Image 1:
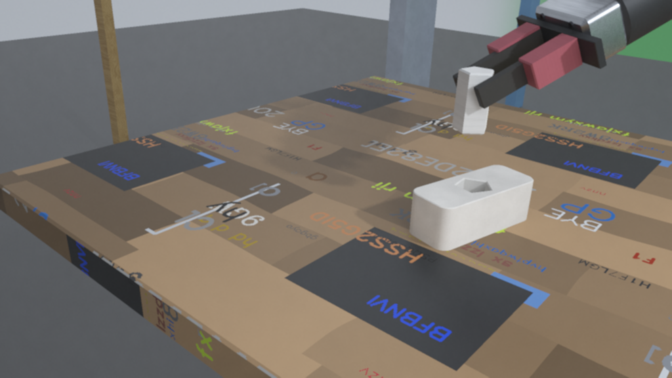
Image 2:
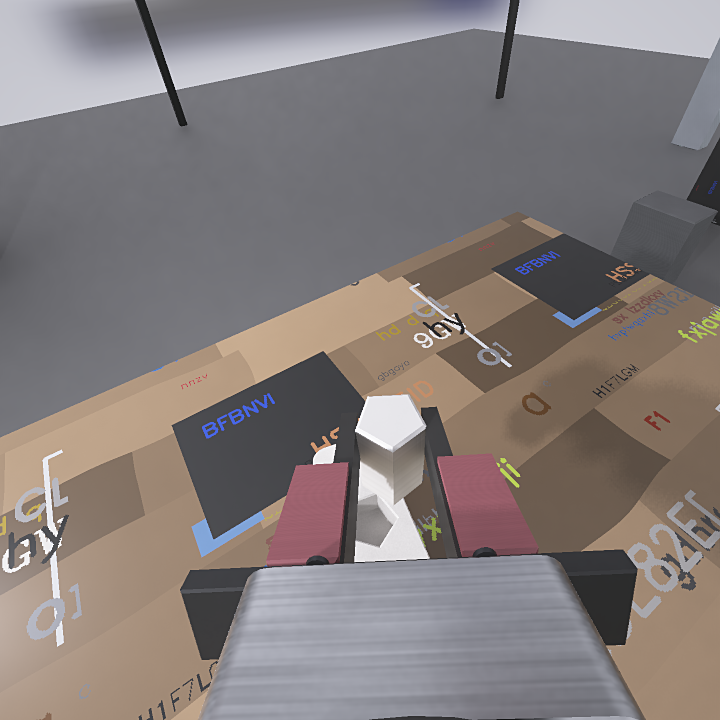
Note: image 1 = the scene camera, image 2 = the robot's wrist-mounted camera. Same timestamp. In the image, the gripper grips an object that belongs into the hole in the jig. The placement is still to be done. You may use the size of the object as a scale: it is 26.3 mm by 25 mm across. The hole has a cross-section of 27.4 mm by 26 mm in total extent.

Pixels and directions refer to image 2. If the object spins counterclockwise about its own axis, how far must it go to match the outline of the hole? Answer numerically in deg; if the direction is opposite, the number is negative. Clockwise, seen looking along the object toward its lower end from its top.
+18
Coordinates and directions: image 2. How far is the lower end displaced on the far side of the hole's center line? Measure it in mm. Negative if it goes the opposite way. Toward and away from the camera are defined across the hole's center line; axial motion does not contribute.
+2.2
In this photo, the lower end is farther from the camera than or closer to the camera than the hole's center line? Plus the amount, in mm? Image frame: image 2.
farther, 2.2 mm
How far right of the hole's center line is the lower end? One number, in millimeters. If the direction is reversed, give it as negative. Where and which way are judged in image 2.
+12.0
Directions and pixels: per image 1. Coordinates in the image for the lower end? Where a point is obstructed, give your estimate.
(470, 130)
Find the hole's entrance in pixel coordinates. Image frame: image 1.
(473, 185)
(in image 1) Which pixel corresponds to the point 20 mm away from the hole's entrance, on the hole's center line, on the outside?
(477, 161)
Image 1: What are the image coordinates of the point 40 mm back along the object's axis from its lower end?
(476, 78)
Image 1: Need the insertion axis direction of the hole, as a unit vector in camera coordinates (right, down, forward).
[-0.03, 0.91, 0.41]
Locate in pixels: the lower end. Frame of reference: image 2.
(391, 476)
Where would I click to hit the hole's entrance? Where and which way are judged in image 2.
(369, 519)
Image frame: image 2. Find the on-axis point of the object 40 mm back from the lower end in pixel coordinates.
(390, 427)
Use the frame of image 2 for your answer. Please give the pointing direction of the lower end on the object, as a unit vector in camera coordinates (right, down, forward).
[0.06, 0.69, 0.72]
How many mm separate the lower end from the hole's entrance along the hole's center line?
41.3 mm
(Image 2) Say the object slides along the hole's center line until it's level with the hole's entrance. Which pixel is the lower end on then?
(392, 513)
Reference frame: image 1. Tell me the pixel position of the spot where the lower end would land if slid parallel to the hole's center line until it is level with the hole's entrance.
(463, 179)
